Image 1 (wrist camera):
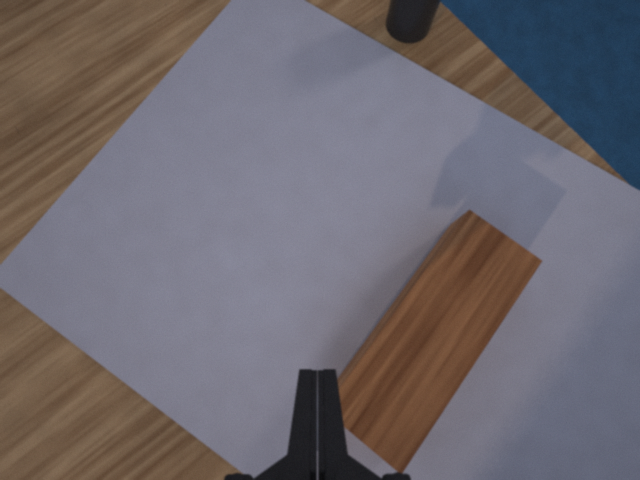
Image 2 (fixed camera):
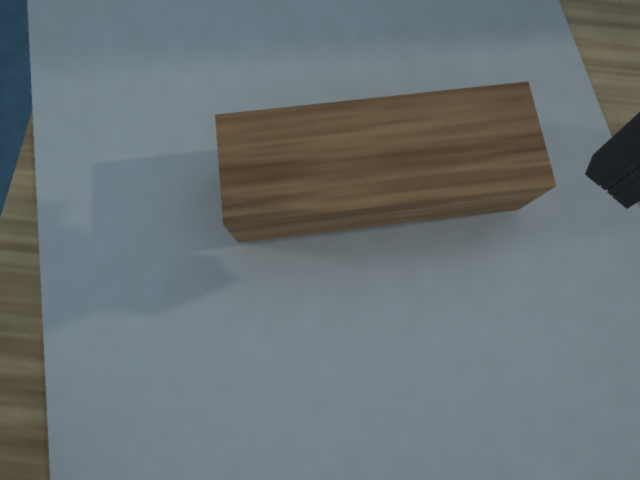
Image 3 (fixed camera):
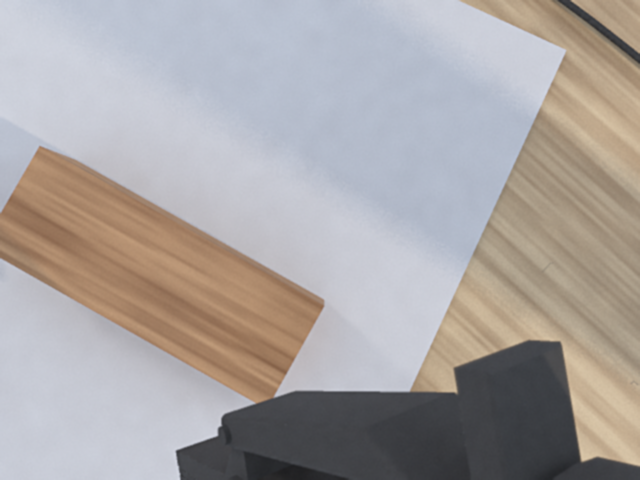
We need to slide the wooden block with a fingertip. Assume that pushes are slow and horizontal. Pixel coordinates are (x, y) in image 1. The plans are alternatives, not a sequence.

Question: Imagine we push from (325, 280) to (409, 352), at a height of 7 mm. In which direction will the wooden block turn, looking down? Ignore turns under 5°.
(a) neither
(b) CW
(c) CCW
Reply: c

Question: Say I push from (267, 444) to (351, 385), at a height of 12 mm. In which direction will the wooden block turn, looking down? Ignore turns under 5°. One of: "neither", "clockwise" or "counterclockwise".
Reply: neither

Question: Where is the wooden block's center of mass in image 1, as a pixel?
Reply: (429, 331)

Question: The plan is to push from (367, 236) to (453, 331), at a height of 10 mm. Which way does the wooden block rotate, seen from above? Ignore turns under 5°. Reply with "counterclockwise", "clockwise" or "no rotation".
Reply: clockwise

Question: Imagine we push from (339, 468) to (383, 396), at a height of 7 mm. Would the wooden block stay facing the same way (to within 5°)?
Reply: Yes.
